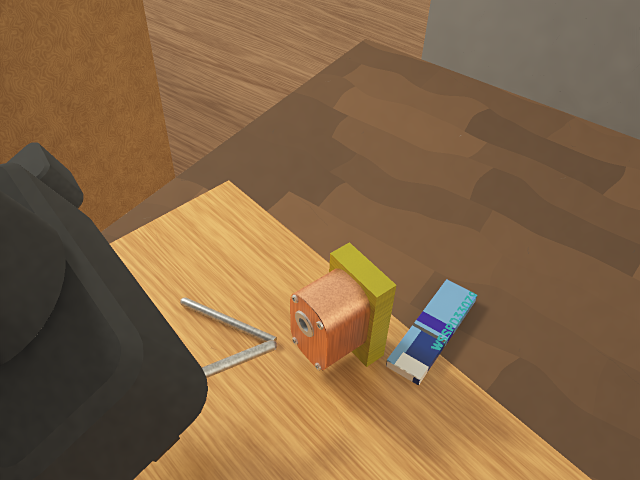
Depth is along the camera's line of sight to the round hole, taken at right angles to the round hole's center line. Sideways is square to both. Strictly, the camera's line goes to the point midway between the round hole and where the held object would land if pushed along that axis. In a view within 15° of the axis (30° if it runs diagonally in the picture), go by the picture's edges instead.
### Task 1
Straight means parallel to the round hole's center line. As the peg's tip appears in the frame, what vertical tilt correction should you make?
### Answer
Tip tilted up
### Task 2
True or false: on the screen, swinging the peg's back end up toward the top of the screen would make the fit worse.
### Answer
True
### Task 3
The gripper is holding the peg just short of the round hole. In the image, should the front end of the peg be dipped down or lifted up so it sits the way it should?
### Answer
up
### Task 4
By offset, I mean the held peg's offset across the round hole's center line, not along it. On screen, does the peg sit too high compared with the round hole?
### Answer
No
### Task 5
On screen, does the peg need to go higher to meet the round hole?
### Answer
Yes
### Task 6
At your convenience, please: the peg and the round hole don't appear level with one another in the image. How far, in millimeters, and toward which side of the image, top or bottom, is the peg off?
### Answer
Toward the bottom, 1.0 mm
